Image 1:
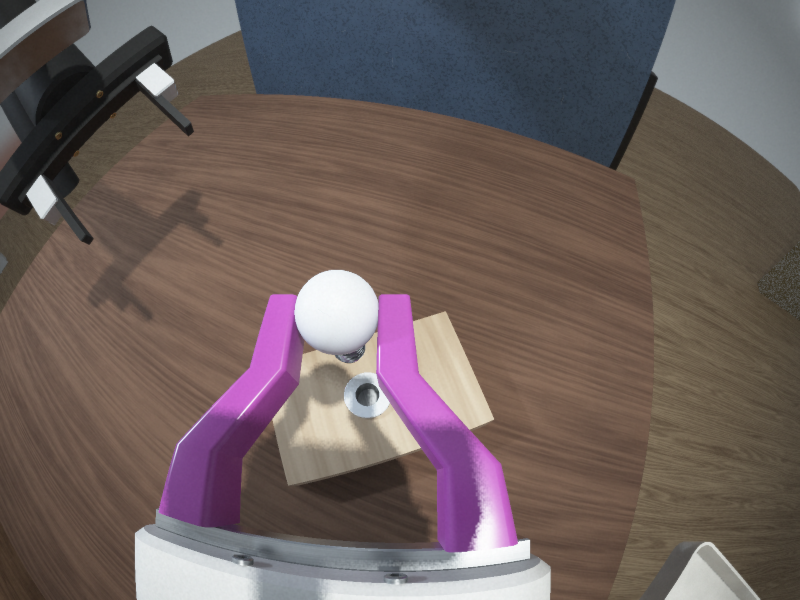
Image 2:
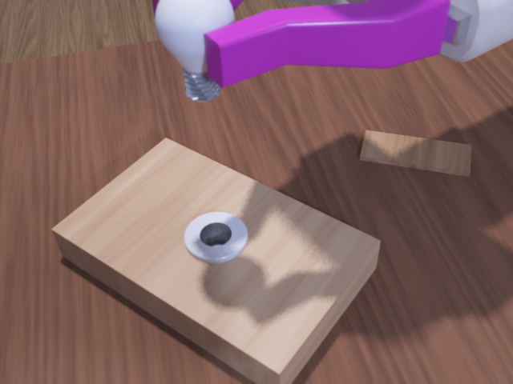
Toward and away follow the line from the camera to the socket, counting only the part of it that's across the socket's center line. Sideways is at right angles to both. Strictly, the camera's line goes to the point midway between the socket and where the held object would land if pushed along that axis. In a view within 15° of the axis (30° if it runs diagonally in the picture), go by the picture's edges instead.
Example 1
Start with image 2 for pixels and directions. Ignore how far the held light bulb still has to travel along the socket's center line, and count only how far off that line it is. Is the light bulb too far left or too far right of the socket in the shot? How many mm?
Right, 1.8 mm
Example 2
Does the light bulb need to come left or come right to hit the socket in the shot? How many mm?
Left, 1.8 mm
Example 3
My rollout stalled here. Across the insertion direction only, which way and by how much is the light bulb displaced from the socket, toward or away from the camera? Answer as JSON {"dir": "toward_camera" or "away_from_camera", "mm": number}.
{"dir": "away_from_camera", "mm": 0.9}
